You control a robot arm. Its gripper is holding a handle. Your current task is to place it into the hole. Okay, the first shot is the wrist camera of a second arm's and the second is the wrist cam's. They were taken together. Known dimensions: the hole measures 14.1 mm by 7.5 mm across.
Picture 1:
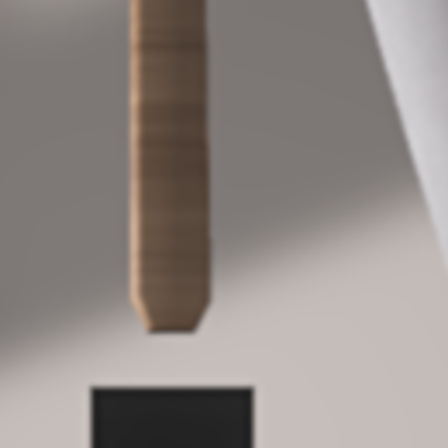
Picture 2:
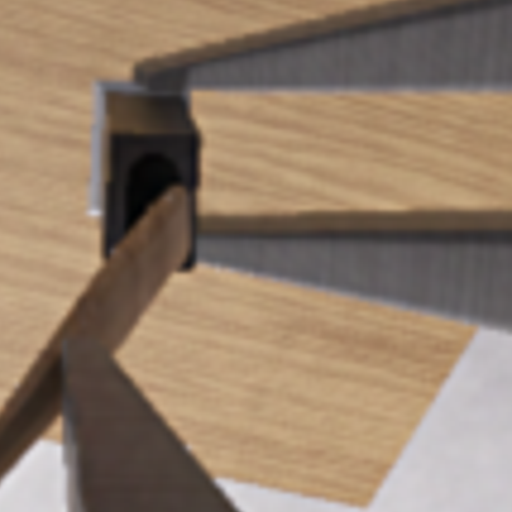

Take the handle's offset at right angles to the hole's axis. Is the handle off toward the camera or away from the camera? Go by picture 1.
toward the camera
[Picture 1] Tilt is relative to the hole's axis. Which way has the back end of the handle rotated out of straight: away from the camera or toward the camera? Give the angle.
Away from the camera, 14.4°
